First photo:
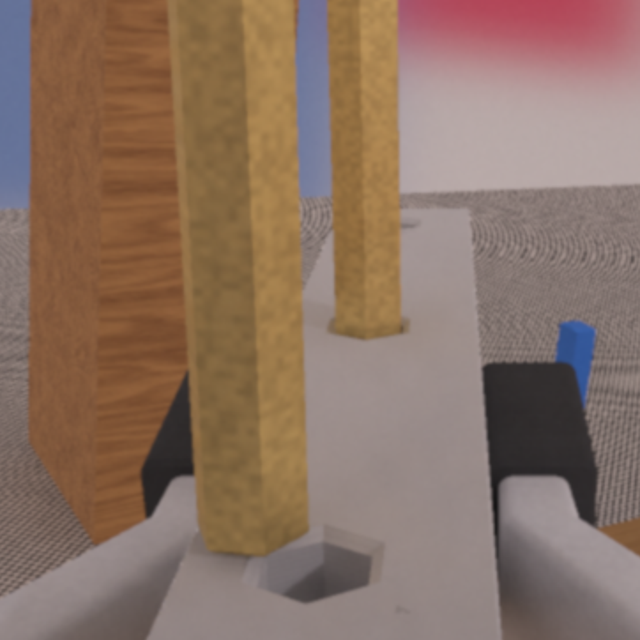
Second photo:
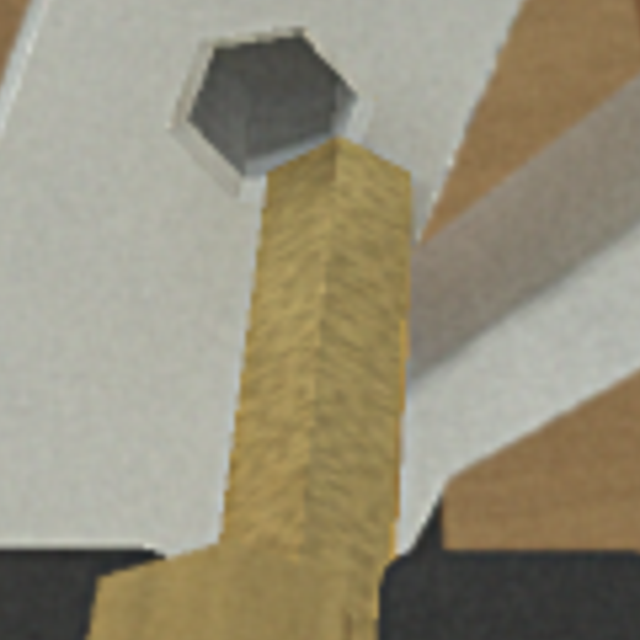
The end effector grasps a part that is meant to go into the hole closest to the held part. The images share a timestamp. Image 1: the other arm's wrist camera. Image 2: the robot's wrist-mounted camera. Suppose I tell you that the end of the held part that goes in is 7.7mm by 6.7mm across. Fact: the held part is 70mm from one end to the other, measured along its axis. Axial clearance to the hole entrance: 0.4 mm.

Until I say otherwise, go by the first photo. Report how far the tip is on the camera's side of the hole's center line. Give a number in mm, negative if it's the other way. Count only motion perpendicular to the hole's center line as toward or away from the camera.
-3.7
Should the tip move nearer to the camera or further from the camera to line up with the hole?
nearer
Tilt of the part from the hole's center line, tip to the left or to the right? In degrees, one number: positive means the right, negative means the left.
0
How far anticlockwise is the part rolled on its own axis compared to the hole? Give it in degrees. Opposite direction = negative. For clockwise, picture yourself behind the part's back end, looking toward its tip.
21
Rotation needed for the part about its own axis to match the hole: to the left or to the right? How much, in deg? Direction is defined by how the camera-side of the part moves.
left, 21 deg
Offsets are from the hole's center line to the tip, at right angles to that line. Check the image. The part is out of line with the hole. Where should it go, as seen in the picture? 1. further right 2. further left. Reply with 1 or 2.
1
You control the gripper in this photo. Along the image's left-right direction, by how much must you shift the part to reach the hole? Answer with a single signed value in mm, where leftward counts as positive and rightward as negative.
-3.9 mm
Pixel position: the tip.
(253, 532)
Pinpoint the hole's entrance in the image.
(315, 561)
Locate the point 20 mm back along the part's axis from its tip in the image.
(240, 241)
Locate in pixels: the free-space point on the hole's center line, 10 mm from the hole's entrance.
(310, 415)
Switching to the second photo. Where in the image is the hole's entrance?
(272, 116)
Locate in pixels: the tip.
(340, 204)
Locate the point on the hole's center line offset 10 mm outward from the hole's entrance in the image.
(258, 222)
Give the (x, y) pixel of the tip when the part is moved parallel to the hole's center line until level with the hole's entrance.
(341, 199)
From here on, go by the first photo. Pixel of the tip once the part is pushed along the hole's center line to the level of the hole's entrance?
(253, 538)
